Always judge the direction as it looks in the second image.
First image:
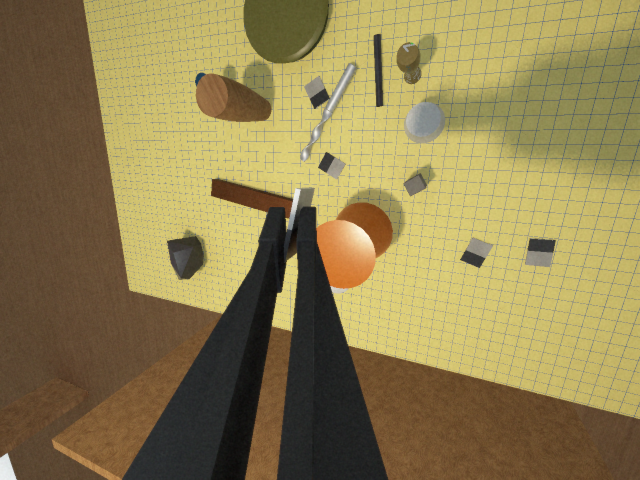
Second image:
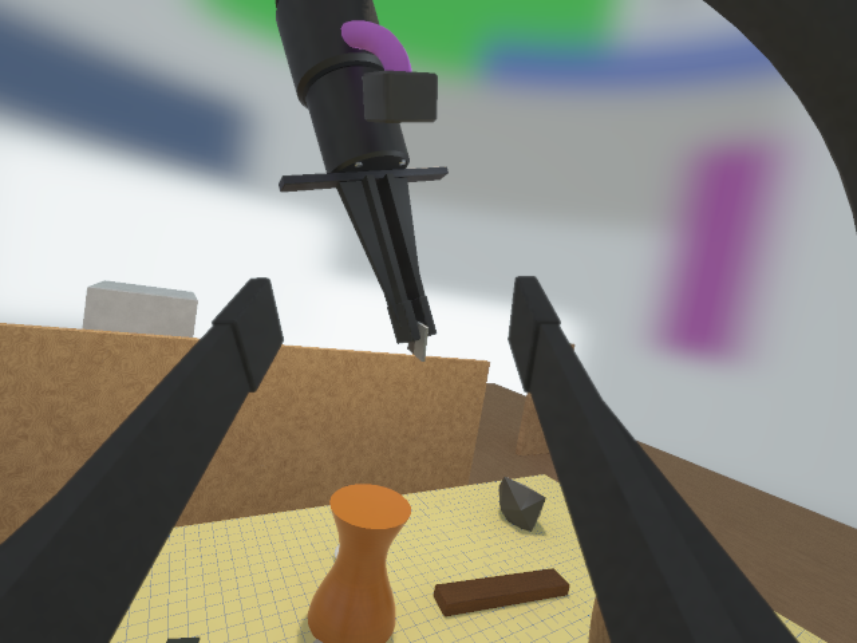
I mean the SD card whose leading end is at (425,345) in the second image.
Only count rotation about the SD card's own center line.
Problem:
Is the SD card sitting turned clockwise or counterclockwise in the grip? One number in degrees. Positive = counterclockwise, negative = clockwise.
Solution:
-14
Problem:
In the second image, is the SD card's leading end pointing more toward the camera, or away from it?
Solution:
Toward
